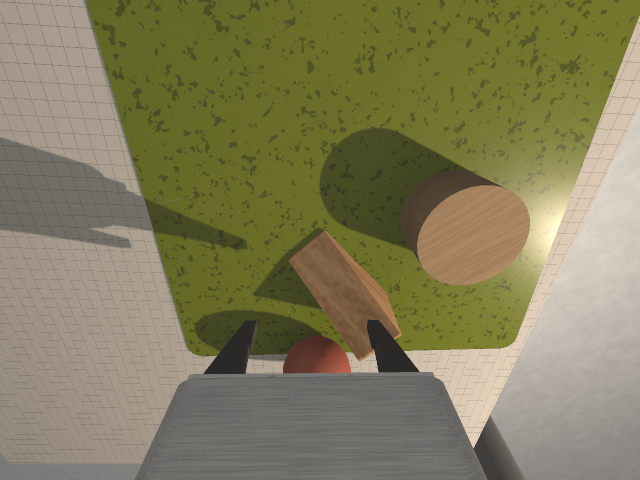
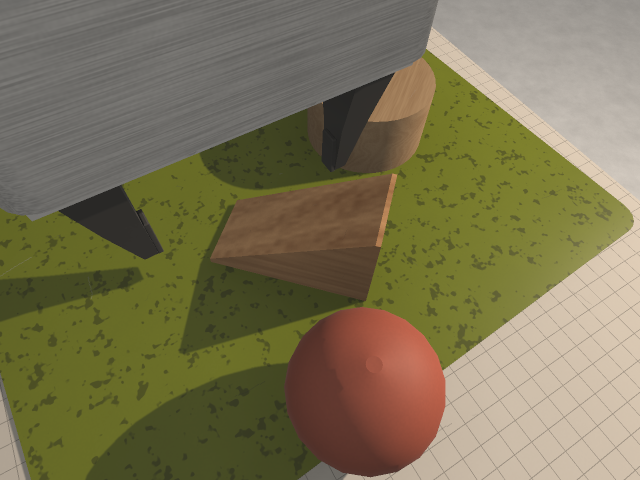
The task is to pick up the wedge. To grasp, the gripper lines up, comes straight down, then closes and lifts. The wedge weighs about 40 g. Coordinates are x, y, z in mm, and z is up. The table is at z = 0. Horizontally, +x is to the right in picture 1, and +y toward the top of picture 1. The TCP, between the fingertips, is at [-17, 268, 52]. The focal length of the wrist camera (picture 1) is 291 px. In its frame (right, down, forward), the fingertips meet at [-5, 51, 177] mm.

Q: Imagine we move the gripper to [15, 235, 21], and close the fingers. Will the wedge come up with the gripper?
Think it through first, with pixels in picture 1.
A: Open fingertips: [310, 328] and [398, 328]
Their height above the table: 21 mm
Way in: clear.
The fingers overlap it by 26 mm from their tips.
They meet a corner or a slope.
That's too steep for friction to hold.
Answer: No.
